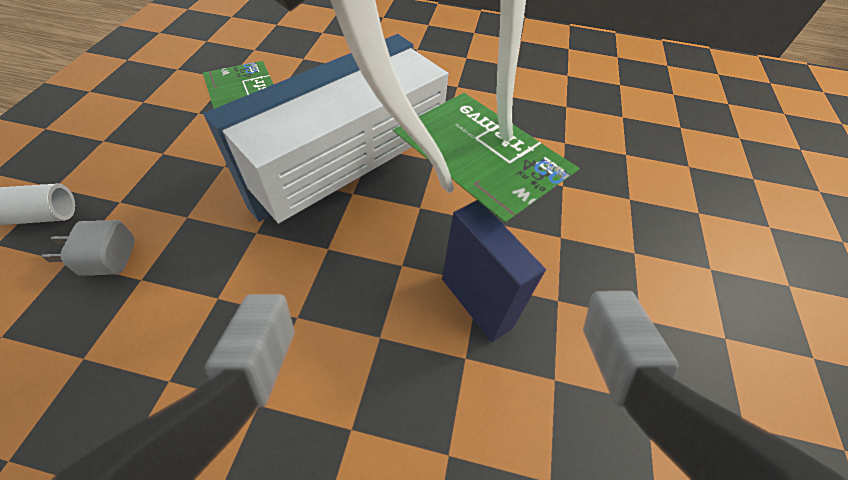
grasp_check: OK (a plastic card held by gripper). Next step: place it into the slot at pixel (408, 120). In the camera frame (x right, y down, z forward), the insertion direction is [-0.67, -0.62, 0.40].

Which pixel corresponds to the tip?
(429,110)

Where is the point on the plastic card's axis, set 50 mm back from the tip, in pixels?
(491,155)

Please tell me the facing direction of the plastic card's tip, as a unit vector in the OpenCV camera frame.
[-0.64, -0.62, 0.47]

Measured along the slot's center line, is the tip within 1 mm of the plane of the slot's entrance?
no

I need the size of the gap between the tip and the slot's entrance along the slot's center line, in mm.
18.8 mm

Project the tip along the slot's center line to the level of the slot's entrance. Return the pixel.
(408,94)

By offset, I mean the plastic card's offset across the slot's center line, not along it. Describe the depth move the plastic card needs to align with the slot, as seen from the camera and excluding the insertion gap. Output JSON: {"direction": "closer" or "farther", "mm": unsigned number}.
{"direction": "farther", "mm": 14.2}

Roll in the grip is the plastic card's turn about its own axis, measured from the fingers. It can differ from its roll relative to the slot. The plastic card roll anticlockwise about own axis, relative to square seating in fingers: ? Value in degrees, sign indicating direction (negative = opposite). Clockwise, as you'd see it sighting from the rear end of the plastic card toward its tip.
-17

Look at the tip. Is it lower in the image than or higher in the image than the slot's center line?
higher

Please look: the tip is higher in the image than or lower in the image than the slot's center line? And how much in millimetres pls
higher, 12.4 mm

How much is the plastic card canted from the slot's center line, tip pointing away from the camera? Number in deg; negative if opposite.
+4

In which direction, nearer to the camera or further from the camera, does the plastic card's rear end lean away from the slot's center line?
nearer
